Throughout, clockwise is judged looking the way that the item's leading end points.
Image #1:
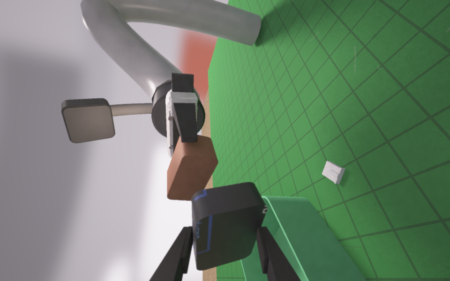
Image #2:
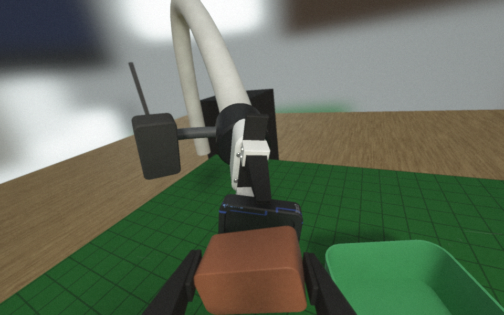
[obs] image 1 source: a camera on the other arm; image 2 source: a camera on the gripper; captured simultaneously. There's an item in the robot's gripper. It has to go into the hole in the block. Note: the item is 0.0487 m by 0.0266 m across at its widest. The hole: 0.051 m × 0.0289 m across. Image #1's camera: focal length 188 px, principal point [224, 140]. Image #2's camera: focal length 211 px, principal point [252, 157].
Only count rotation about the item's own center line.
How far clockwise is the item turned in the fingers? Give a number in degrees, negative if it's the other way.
-16
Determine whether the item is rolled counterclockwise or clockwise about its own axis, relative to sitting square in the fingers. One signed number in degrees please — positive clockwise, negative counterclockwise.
-16
